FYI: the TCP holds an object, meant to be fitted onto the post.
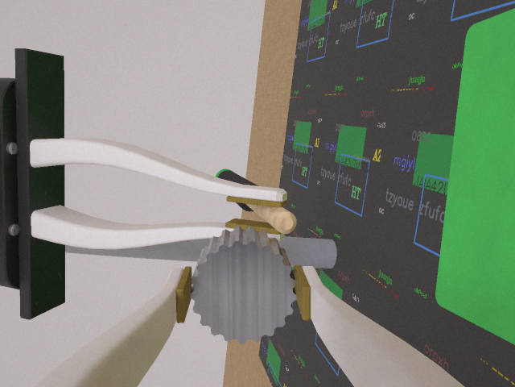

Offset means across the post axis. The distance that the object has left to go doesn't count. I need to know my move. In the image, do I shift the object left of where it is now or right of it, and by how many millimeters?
Right of it, 15.5 mm
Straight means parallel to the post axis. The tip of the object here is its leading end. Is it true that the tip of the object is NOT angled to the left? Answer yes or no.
yes
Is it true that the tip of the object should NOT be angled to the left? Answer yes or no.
no
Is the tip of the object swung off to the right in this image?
Yes.
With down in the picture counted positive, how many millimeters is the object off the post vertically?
14.9 mm
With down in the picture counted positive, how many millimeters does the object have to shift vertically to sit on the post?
-14.9 mm
